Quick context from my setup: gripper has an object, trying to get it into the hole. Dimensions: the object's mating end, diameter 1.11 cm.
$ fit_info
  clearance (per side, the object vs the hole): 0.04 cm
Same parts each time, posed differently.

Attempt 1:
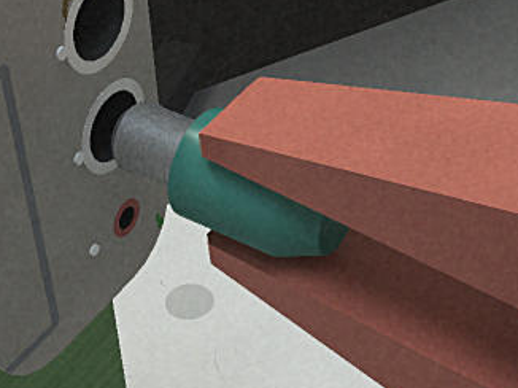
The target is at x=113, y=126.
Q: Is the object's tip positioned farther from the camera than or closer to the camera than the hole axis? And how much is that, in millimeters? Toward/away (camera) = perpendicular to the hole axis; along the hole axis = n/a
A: 0.0 mm
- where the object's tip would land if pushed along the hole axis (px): x=113, y=126
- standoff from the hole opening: 2.5 mm

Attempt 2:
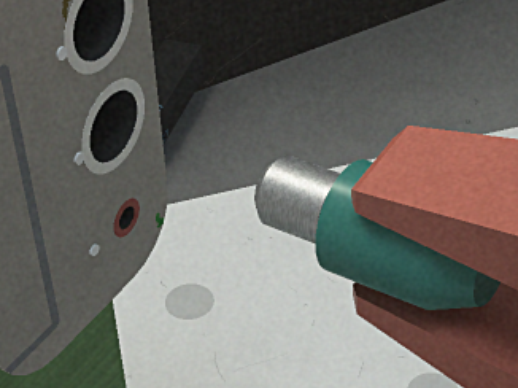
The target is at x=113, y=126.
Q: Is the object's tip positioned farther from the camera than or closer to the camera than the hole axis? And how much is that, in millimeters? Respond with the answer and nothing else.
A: farther, 6.3 mm
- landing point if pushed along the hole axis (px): x=134, y=132
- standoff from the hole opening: 25.5 mm

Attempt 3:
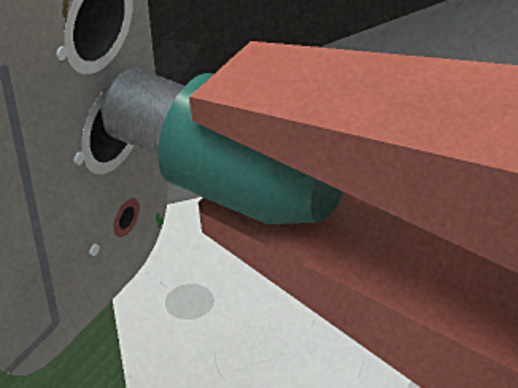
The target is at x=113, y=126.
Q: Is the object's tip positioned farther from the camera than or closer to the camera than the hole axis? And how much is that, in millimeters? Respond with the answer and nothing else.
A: closer, 3.6 mm
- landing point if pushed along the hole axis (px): x=111, y=97
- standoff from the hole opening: 1.0 mm

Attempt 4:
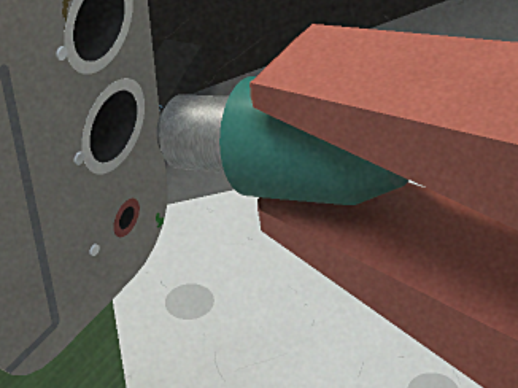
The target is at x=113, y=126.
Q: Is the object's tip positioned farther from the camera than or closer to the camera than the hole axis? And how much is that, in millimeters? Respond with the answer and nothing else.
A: closer, 2.9 mm
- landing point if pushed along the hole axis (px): x=110, y=106
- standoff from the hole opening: 11.4 mm

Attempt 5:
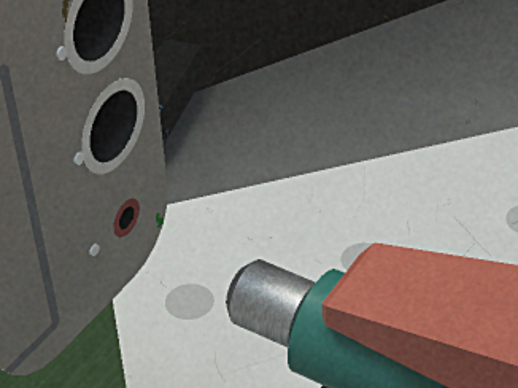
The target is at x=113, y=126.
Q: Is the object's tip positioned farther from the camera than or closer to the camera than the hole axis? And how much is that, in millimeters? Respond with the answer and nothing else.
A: farther, 16.2 mm
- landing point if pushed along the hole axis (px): x=123, y=236
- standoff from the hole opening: 23.0 mm

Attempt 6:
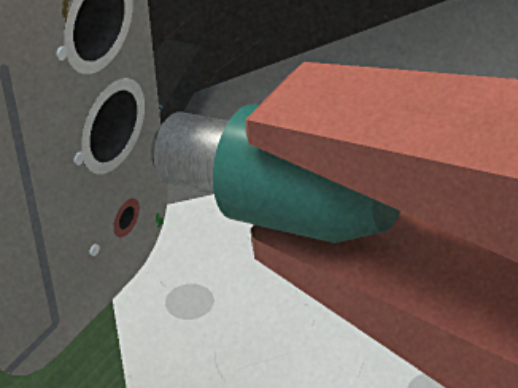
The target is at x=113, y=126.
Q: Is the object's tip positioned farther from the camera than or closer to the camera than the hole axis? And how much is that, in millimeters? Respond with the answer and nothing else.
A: farther, 0.2 mm
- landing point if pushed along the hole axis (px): x=114, y=125
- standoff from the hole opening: 9.8 mm

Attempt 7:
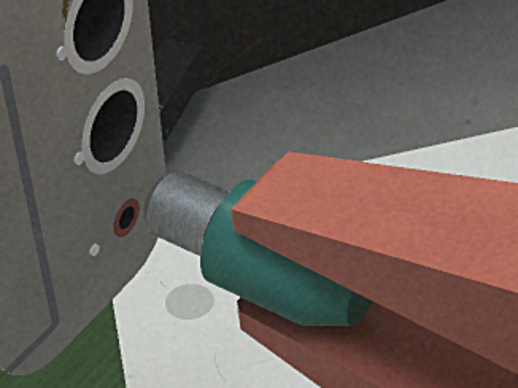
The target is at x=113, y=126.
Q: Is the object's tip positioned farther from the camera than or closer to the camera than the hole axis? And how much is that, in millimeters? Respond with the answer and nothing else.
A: farther, 8.9 mm
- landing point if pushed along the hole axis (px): x=122, y=183
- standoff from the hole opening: 7.3 mm

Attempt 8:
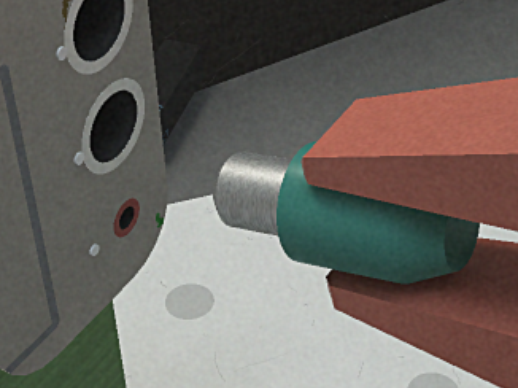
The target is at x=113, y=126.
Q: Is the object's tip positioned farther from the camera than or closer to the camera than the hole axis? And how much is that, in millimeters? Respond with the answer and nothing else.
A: closer, 1.8 mm
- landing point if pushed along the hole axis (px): x=103, y=135
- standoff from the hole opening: 23.1 mm
